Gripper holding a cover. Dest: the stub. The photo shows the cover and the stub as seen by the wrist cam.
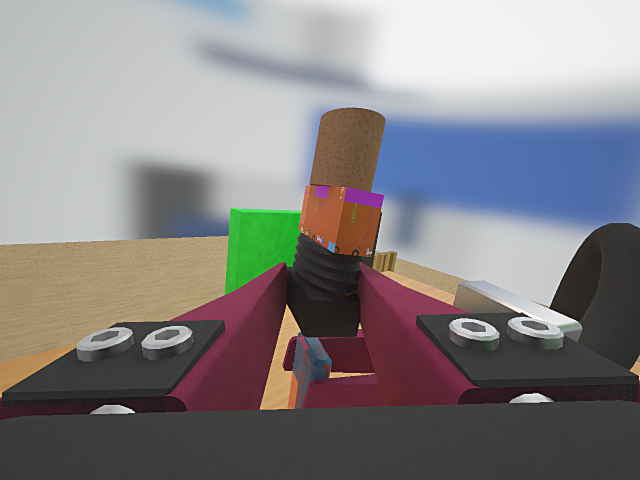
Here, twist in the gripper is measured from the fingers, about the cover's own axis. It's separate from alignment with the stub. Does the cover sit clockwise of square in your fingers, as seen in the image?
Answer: No

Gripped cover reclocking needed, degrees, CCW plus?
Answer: -19°

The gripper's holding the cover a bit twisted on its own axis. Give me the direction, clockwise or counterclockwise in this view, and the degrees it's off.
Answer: Counterclockwise, 19°

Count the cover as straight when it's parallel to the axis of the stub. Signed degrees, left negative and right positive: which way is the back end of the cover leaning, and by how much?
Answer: +2°

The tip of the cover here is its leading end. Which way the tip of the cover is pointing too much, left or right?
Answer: It points too much to the left.

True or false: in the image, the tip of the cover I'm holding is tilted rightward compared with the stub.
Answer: False

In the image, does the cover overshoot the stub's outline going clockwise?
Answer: Yes.

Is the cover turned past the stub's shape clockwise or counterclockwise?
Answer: clockwise

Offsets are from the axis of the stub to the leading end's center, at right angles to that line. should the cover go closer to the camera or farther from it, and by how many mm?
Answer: farther from the camera, 2 mm

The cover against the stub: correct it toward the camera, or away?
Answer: away

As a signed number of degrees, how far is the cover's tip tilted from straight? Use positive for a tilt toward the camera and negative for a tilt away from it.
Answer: +5°

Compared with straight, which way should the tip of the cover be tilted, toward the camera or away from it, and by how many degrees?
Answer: Away from the camera, 5°

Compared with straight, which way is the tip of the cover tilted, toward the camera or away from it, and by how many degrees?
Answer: Toward the camera, 5°

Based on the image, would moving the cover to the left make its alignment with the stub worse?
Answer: Yes

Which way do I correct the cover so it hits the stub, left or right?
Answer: right
